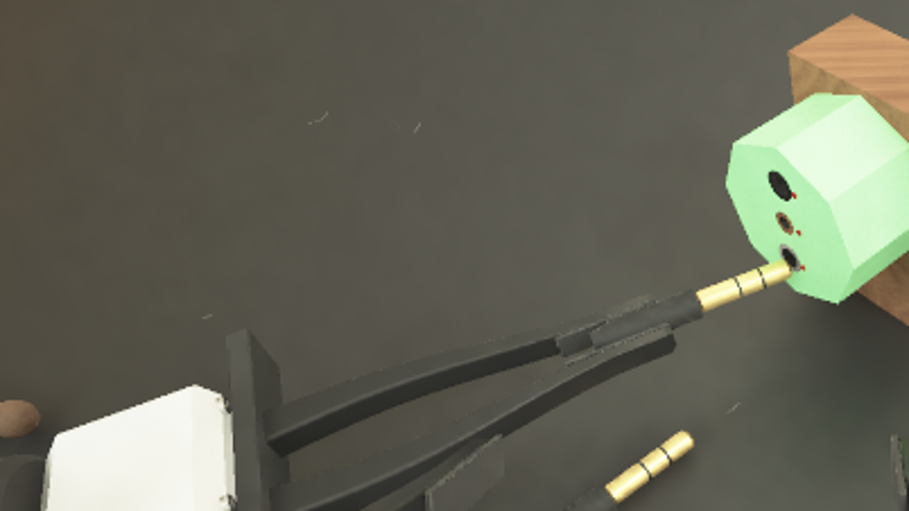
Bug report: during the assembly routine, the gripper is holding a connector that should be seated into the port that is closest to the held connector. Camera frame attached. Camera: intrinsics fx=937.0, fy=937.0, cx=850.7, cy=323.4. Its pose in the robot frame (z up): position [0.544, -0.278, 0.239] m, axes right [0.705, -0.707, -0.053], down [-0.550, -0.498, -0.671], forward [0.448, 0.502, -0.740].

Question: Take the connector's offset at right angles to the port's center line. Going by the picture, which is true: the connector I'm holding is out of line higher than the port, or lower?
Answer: lower
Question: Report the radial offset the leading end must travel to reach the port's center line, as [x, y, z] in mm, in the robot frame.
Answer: [0.0, 0.2, 3.3]
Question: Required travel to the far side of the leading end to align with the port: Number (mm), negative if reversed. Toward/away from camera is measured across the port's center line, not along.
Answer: -2
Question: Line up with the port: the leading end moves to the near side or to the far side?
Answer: near side
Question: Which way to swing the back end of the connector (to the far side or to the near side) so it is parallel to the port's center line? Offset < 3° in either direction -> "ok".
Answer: near side
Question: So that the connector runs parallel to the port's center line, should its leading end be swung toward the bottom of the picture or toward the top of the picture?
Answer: up
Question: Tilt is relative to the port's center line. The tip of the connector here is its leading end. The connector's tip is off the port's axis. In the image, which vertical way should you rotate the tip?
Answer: Up
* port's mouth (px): (789, 257)
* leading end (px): (789, 267)
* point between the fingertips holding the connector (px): (665, 320)
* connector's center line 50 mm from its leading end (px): (632, 328)
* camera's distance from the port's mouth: 28.5 cm
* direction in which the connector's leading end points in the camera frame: [0.89, -0.37, 0.26]
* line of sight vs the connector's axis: 77°
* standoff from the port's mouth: 1 mm
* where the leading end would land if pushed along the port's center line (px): (791, 265)
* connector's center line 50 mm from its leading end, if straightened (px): (658, 360)
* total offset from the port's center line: 3 mm
